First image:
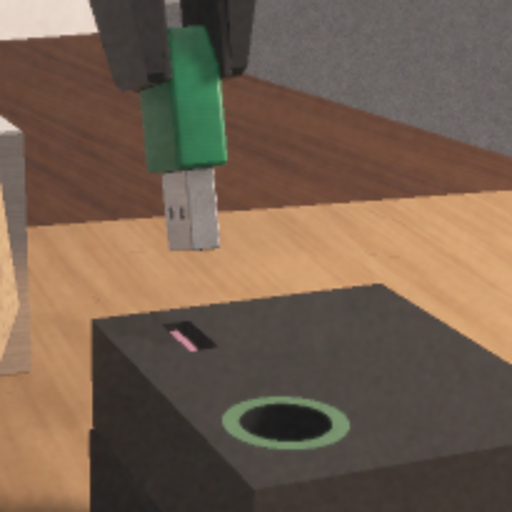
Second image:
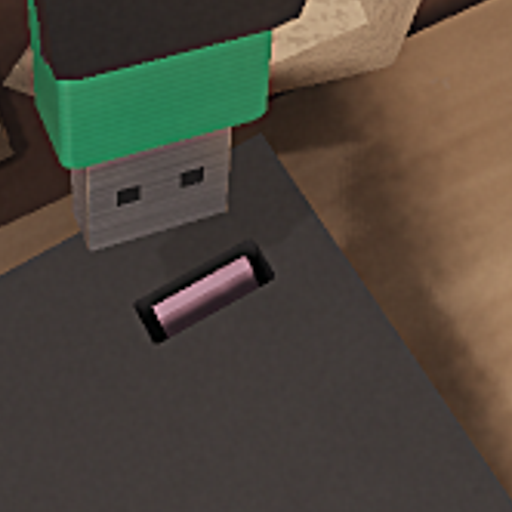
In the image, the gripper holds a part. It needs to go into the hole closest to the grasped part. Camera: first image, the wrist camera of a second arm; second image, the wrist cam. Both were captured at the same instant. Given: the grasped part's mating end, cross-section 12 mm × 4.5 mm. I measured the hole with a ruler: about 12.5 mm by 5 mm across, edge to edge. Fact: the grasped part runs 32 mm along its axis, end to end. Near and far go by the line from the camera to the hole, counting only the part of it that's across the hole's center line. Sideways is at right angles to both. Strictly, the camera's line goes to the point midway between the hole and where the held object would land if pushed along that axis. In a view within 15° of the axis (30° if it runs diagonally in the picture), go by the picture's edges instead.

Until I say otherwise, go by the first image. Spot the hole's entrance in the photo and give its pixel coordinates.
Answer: (189, 335)
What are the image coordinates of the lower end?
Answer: (194, 249)
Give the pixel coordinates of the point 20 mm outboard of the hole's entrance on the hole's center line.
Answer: (191, 211)
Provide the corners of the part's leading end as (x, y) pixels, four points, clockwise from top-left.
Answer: (168, 250), (195, 247), (221, 248), (192, 251)
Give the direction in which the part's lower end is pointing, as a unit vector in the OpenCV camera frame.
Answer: [0.10, 0.98, 0.15]
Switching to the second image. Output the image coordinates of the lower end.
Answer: (149, 212)
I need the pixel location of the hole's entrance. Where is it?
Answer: (204, 290)
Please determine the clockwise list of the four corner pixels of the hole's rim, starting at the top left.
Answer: (132, 302), (251, 236), (277, 277), (154, 346)
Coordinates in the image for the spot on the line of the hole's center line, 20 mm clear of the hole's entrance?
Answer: (148, 166)
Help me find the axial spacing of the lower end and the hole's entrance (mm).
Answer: 14.4 mm
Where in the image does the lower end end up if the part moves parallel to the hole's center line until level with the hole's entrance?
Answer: (190, 297)
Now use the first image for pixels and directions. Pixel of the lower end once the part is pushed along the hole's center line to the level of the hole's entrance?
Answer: (192, 338)
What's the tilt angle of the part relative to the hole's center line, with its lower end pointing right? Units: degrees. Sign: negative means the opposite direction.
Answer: 6
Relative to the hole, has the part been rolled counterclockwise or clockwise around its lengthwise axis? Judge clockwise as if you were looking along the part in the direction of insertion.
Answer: Clockwise
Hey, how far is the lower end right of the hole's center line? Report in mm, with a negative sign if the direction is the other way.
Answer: 0.5
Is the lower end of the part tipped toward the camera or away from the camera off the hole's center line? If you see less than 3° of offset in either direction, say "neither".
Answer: Toward
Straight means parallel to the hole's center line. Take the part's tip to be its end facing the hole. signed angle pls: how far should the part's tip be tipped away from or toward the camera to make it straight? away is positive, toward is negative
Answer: +15°
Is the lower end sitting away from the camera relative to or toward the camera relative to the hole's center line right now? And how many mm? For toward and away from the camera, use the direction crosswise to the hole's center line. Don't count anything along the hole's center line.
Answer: Toward, 1.3 mm
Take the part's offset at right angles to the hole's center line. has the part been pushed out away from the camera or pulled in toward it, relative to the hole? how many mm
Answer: pulled in toward the camera, 1.3 mm
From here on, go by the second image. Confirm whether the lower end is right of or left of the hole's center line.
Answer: Left
